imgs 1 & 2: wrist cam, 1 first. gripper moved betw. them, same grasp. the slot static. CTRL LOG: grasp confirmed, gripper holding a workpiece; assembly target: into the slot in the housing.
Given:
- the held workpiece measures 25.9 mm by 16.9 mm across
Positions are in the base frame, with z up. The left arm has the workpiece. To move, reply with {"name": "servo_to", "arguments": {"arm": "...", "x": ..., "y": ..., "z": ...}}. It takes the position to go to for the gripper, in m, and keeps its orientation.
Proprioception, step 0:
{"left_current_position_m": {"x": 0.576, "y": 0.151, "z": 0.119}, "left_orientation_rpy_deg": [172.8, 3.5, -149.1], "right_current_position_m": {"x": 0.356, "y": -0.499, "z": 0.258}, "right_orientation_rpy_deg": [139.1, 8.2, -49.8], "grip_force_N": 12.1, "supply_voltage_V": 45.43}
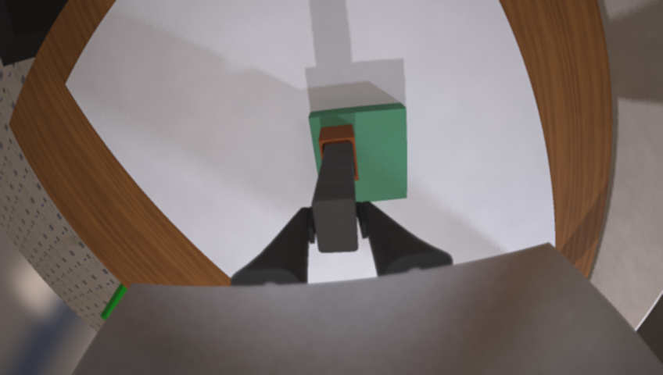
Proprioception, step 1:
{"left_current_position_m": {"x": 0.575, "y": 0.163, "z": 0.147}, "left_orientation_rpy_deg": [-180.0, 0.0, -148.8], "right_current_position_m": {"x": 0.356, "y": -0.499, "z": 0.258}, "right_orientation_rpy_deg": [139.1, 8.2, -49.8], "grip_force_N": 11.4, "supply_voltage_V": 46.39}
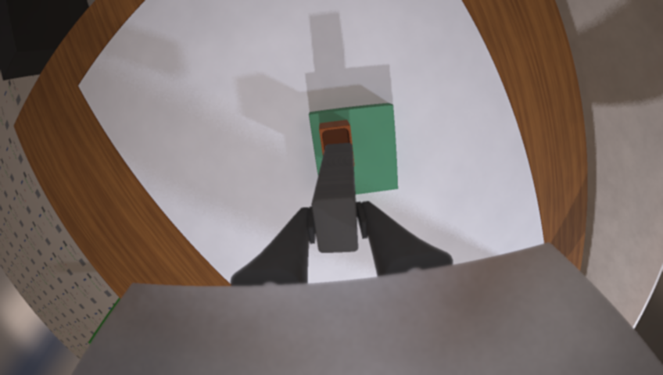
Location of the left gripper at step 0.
{"x": 0.576, "y": 0.151, "z": 0.119}
